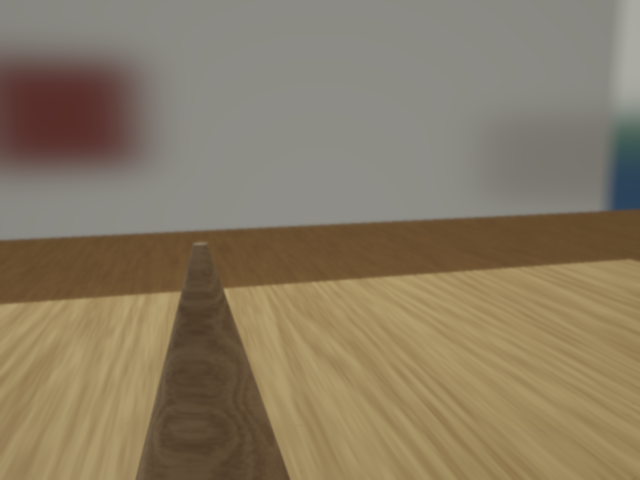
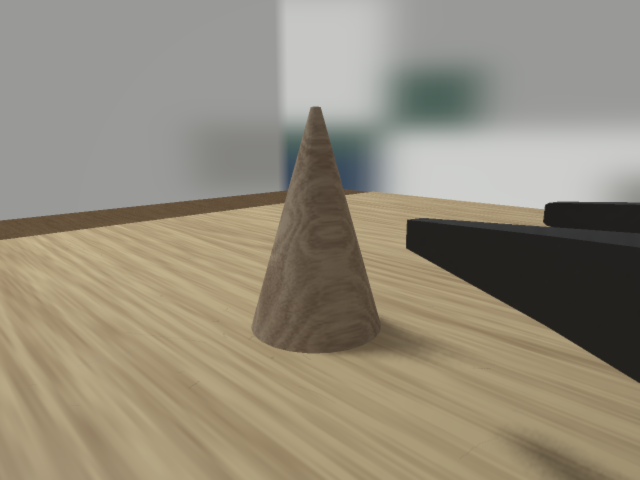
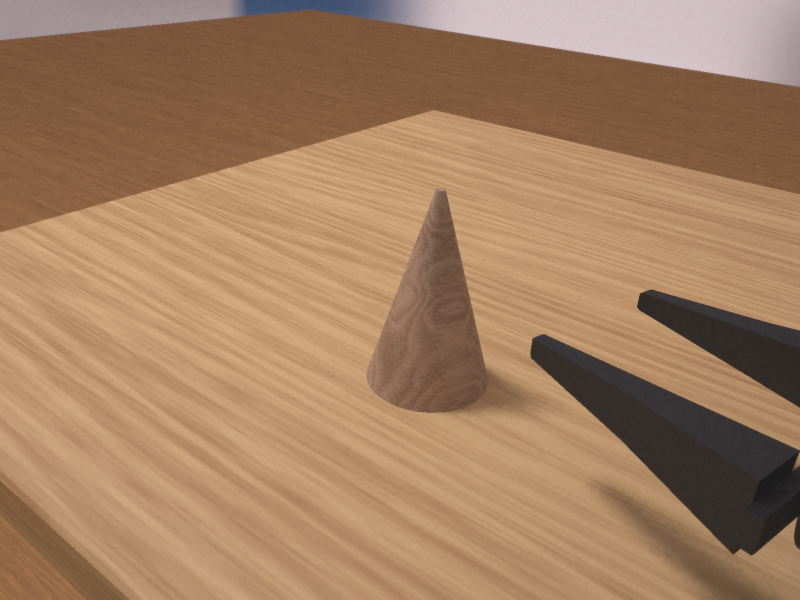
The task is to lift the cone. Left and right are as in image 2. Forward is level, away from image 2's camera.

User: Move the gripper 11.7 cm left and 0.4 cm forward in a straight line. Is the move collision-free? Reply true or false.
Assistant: true
